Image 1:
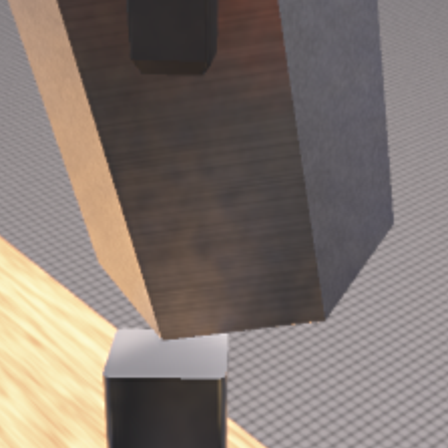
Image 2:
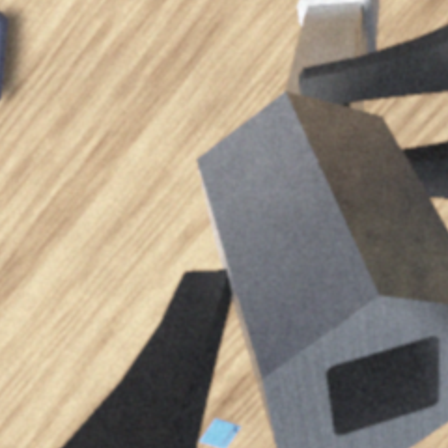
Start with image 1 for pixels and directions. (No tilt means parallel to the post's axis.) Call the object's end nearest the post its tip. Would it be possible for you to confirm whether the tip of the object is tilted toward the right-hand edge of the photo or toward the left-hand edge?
It is tilted toward the right-hand edge.

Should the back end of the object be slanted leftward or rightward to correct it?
It should be slanted rightward.

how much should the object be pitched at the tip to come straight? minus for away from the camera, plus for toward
+19°

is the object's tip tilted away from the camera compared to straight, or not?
yes

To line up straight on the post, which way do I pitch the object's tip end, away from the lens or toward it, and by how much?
Toward the lens, 19°

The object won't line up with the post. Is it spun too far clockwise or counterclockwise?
It's spun 2° too far clockwise.

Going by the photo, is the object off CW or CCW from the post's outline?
It's off 2° CW.

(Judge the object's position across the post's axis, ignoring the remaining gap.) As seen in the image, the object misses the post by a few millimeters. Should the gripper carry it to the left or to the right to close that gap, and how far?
To the left, 8.0 mm

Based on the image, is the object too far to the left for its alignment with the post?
No
